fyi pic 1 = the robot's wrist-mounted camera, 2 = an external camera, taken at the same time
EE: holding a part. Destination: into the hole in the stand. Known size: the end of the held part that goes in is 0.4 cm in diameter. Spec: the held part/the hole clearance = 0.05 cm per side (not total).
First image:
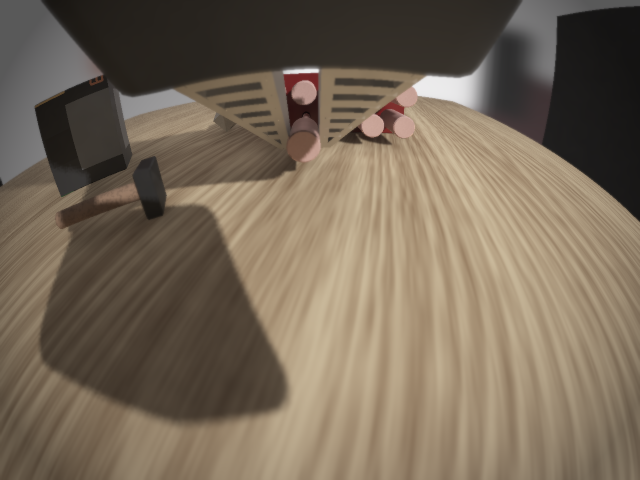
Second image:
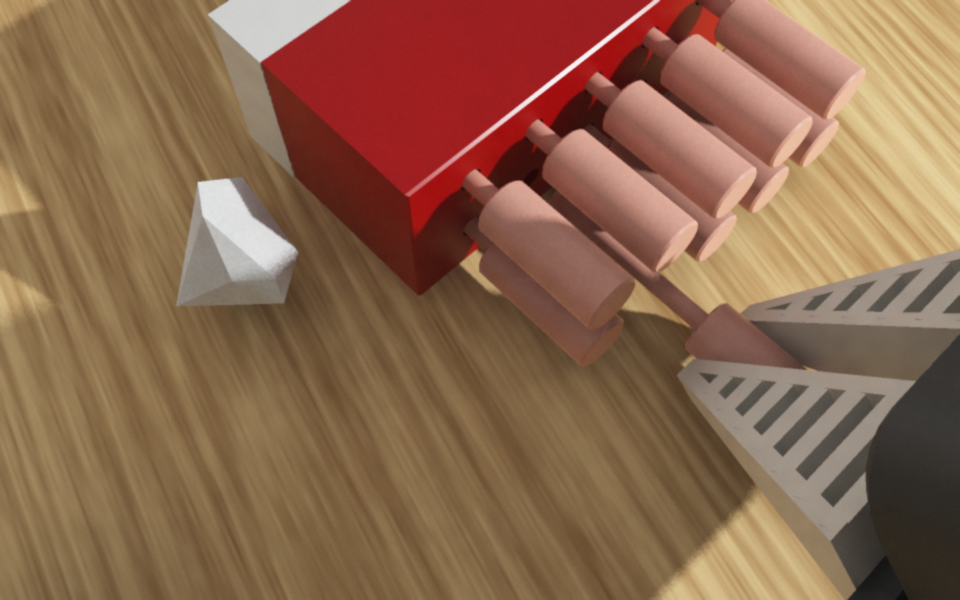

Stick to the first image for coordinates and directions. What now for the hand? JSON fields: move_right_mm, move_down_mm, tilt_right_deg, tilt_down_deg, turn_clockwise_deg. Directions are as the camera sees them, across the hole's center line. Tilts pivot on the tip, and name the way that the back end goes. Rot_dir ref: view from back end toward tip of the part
{"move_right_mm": -0.1, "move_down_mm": 0.5, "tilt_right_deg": 0, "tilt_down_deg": 0, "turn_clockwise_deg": 0}
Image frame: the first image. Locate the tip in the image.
(306, 116)
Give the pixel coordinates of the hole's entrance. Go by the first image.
(306, 115)
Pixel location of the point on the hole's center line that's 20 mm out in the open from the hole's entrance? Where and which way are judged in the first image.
(305, 121)
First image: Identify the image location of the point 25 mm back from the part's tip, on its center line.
(305, 124)
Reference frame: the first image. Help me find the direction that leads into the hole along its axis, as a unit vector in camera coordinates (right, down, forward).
[-0.03, -0.59, 0.81]
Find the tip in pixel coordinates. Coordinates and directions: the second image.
(555, 196)
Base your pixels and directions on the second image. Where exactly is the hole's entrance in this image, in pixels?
(530, 178)
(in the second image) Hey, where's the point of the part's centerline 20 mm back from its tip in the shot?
(628, 259)
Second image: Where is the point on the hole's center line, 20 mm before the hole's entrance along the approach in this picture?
(602, 239)
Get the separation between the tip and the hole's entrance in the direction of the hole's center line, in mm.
6.8
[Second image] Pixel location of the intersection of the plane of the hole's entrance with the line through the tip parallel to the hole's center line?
(531, 176)
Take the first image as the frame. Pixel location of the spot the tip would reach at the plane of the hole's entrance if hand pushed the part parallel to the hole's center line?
(306, 114)
